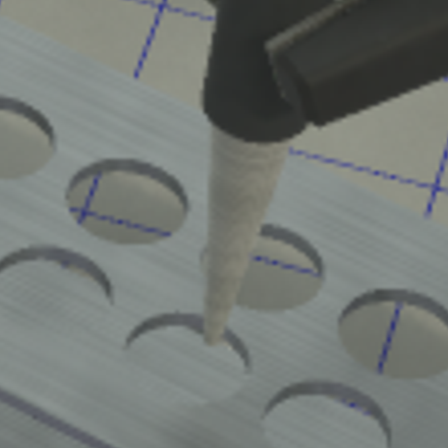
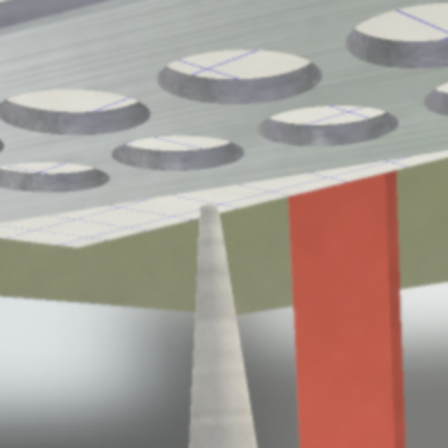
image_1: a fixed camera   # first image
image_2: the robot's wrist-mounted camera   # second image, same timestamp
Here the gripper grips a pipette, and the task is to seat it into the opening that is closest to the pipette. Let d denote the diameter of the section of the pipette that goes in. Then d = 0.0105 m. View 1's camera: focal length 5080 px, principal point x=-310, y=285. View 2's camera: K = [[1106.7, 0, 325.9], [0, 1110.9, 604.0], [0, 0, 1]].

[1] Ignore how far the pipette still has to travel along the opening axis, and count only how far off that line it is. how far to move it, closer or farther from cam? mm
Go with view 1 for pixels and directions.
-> farther, 2 mm
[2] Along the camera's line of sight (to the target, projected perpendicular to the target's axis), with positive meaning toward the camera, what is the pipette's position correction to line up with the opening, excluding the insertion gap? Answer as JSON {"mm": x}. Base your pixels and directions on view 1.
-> {"mm": -2}
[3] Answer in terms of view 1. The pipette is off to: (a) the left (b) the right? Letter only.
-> b
